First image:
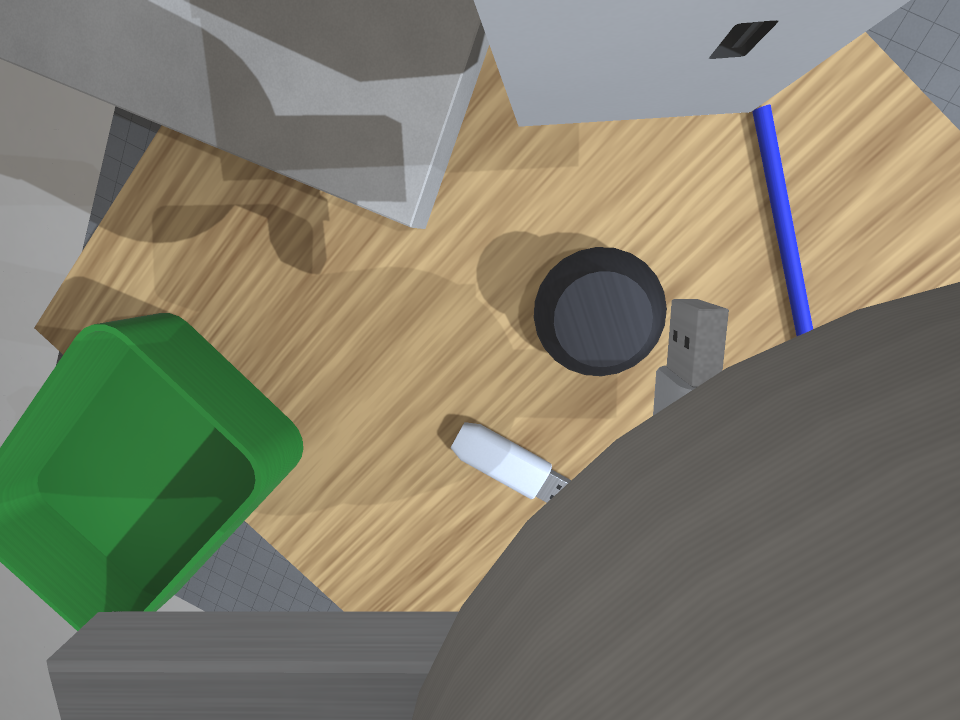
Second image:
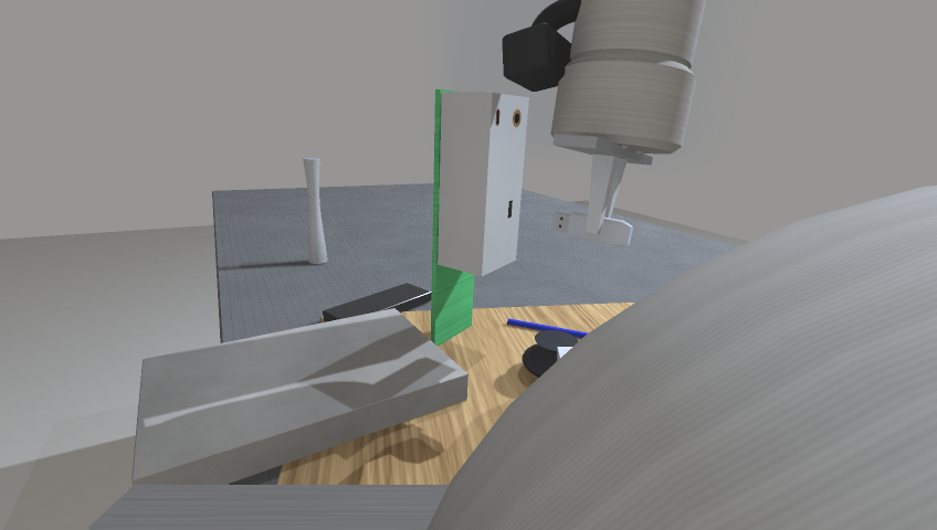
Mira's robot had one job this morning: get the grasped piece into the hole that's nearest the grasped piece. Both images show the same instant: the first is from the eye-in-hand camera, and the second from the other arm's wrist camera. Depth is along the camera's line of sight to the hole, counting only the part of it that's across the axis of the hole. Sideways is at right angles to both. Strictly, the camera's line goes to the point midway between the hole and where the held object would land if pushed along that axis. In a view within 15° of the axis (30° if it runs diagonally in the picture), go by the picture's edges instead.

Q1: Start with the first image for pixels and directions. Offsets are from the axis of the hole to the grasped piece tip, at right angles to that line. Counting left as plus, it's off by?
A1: 3 mm
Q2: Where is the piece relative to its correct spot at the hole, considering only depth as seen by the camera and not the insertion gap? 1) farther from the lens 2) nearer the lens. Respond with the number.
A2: 1
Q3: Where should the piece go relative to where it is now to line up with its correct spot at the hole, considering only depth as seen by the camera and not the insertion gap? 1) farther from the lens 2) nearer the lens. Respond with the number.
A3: 2
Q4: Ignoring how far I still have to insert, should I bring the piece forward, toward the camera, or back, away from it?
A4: I should bring it forward.
